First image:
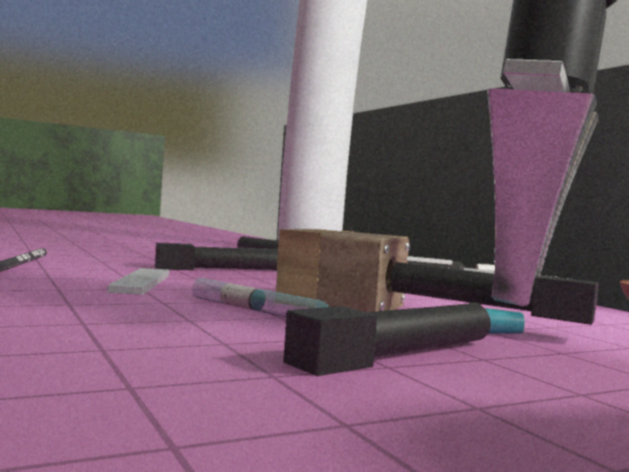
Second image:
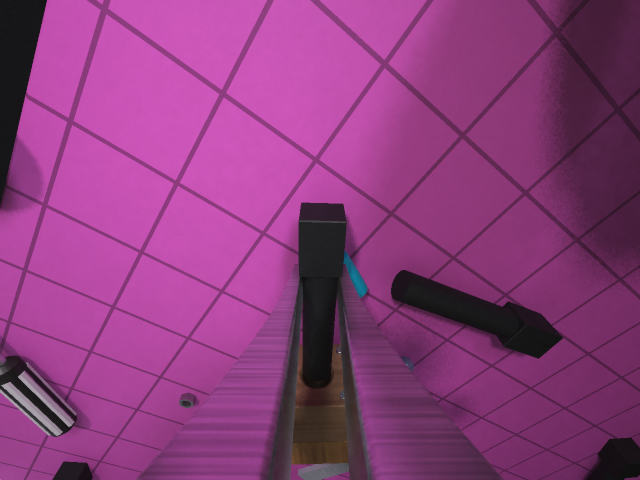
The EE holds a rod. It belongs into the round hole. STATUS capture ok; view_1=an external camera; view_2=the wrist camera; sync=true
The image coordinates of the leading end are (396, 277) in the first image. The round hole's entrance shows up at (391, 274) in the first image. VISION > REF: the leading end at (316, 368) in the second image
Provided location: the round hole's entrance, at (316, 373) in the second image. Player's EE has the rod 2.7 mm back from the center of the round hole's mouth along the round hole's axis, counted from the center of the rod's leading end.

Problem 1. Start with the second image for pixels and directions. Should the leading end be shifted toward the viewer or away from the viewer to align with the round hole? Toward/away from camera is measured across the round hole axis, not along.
toward
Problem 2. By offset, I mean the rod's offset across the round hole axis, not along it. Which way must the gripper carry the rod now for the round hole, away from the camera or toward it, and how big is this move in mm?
Toward the camera, 1.0 mm.
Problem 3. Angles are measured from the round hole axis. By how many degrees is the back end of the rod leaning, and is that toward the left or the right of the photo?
2°, toward the right.
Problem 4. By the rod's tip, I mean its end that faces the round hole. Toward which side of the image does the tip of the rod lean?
Left
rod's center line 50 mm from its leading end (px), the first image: (488, 289)
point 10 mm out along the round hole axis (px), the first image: (409, 276)
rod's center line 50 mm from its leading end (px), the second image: (319, 302)
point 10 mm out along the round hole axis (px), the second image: (316, 361)
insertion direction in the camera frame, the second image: [0.00, 0.86, 0.50]
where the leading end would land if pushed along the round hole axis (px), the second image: (316, 371)
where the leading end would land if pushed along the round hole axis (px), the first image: (391, 276)
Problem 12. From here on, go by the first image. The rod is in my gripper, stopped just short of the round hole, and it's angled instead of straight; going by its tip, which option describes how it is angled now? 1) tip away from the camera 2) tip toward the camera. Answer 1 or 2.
1
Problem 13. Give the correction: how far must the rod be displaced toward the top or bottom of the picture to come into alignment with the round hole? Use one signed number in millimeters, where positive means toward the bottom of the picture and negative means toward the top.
-1.0 mm
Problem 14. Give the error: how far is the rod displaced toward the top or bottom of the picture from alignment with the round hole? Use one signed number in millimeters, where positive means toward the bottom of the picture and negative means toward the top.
+1.0 mm
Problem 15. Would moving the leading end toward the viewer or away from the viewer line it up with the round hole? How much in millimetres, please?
toward, 0.1 mm
